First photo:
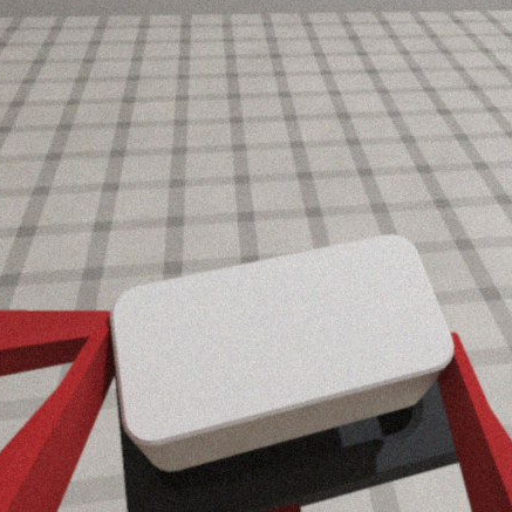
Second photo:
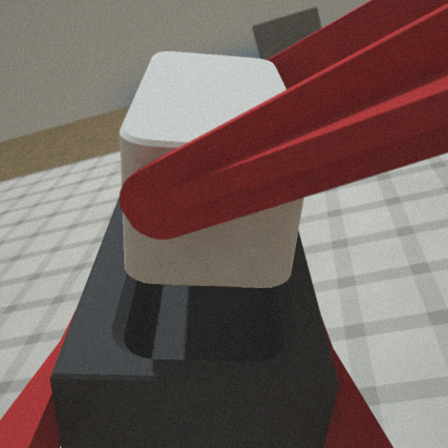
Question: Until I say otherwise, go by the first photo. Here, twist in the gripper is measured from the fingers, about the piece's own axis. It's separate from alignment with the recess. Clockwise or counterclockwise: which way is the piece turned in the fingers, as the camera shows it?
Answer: counterclockwise
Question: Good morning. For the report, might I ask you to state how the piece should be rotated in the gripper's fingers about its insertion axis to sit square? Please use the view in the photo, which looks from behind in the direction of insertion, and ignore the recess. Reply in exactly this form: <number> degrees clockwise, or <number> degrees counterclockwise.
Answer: 17 degrees clockwise
